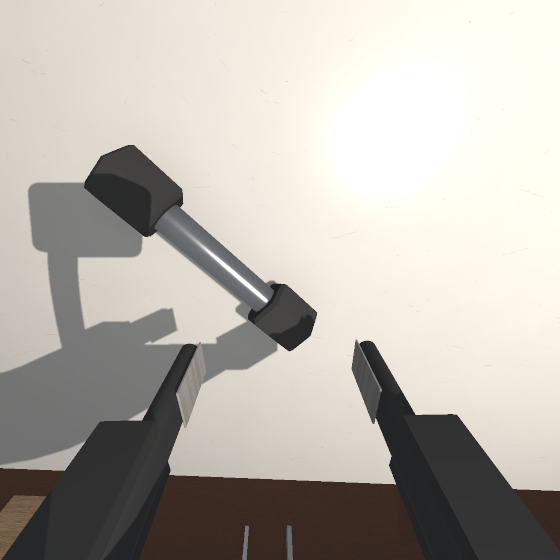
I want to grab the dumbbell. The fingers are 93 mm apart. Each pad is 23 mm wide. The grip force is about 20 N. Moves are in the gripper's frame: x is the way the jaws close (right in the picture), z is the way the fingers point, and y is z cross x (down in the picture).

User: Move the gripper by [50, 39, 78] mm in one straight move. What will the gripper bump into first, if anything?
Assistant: The dumbbell
